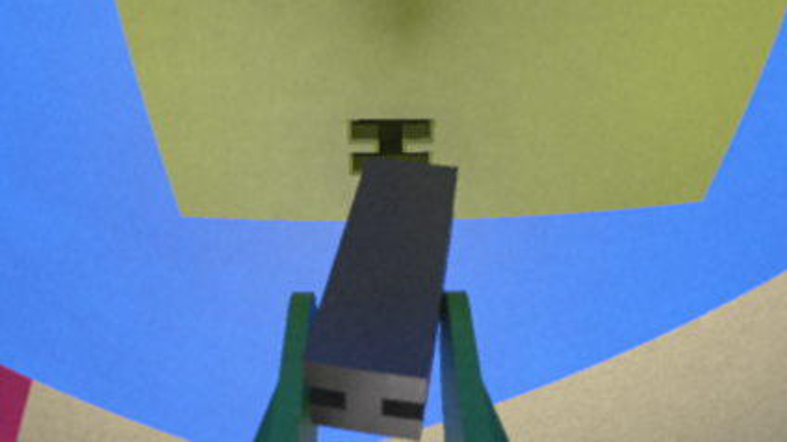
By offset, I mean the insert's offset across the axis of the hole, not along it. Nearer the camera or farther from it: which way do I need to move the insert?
Farther from it.

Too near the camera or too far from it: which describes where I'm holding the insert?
Too near the camera.

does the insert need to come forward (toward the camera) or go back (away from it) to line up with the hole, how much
back, 9 mm

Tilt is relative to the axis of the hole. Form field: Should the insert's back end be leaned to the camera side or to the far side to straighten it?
The back end should be leaned 13° to the far side.

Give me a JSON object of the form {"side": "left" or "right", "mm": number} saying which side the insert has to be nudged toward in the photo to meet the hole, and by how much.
{"side": "left", "mm": 3}

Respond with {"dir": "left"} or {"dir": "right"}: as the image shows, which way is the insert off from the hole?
{"dir": "right"}

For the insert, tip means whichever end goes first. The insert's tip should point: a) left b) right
a

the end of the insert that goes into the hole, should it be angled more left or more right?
left

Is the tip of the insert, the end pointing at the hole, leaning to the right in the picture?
Yes
